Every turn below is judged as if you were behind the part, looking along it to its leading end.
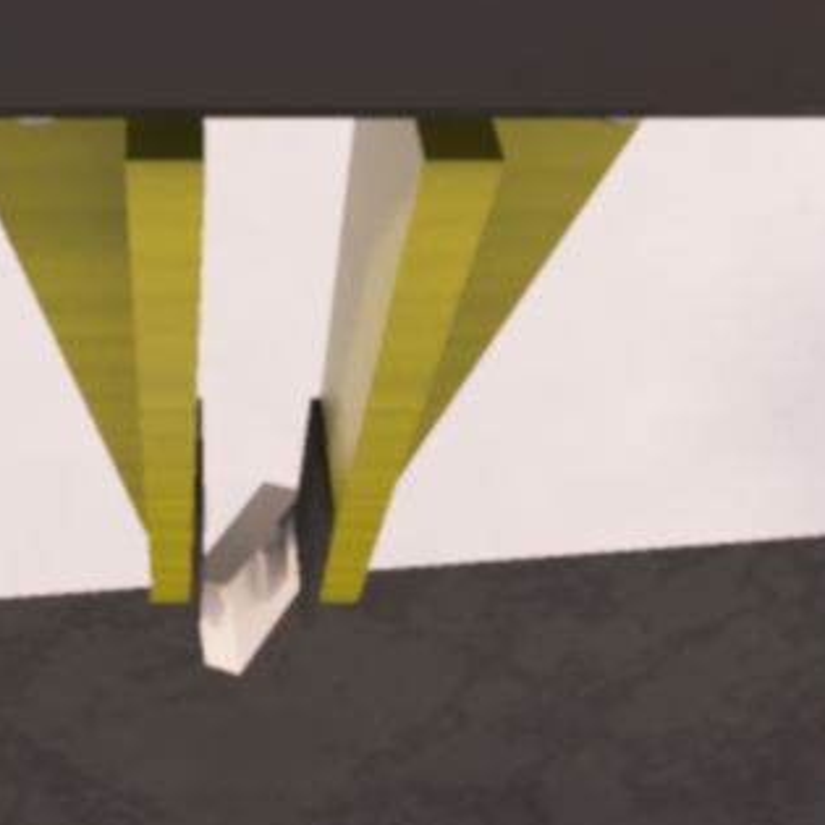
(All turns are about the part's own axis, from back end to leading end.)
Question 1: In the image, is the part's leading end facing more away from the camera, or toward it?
Away

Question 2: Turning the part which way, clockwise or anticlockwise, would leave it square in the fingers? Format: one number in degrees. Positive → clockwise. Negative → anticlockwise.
-30.2
